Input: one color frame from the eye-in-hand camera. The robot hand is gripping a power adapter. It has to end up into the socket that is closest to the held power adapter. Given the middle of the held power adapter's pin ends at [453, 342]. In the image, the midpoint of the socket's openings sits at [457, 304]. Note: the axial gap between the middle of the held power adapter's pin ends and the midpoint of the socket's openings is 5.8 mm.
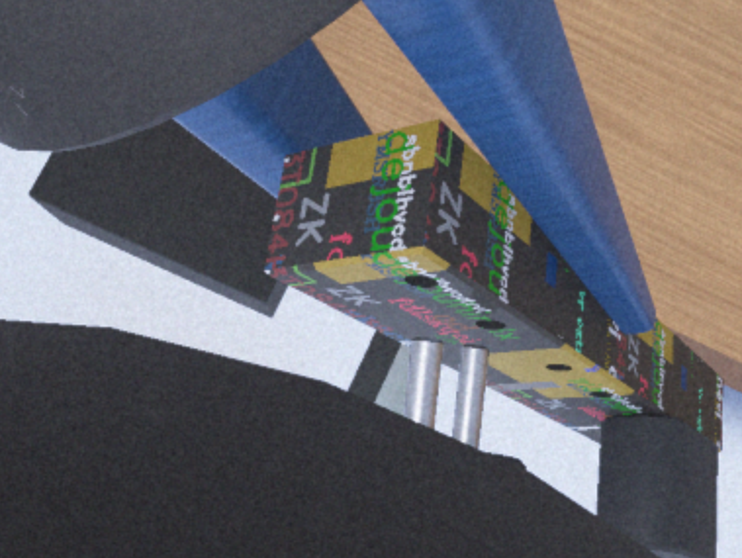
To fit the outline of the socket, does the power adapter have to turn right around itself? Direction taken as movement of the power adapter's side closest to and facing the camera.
No
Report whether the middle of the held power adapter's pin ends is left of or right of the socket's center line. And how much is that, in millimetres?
0.0 mm
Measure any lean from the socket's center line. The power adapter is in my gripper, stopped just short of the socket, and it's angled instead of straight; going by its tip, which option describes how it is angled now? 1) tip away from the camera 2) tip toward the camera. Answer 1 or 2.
2
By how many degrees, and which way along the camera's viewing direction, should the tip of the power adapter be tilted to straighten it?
16° away from the camera
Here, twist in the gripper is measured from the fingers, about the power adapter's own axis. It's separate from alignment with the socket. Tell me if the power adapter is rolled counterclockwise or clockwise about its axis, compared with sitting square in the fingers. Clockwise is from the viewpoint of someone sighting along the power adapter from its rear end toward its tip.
Counterclockwise
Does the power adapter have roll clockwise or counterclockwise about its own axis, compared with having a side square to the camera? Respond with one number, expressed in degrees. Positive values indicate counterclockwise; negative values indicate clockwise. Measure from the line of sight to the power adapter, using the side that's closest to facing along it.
22
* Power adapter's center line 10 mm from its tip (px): [446, 410]
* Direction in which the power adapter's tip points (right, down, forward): [0.11, -0.99, 0.03]
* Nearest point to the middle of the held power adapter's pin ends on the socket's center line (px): [453, 342]
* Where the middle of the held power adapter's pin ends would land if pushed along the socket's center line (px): [457, 304]
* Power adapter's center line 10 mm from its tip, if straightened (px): [446, 409]
